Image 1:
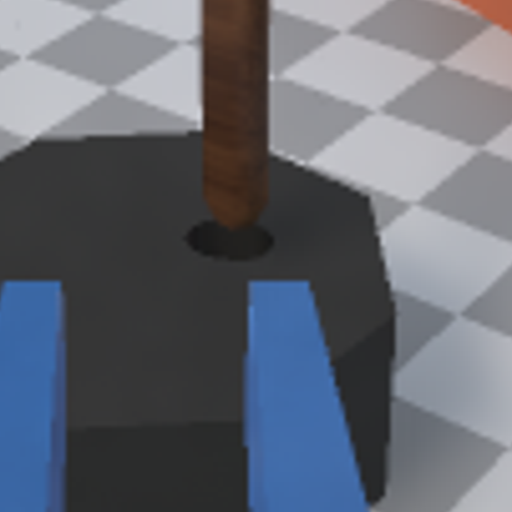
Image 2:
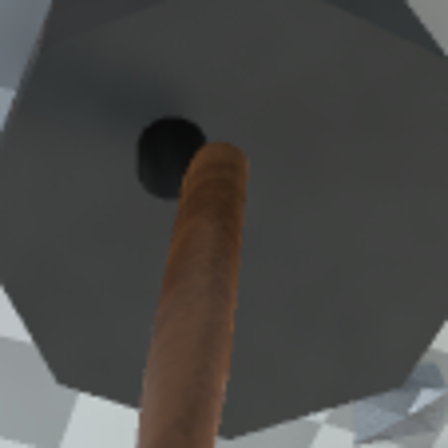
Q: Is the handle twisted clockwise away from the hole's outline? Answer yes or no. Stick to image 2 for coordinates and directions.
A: Yes
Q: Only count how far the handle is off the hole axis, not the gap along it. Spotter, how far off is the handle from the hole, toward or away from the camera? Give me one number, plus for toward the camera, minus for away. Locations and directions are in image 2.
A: +2.4 mm
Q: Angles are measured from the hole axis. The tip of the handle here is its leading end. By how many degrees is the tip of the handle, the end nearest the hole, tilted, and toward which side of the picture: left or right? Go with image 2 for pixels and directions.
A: 7° to the right
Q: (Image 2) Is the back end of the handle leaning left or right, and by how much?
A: Left, 7°
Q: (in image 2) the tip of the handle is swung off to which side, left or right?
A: right
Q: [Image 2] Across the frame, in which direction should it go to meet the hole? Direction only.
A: left
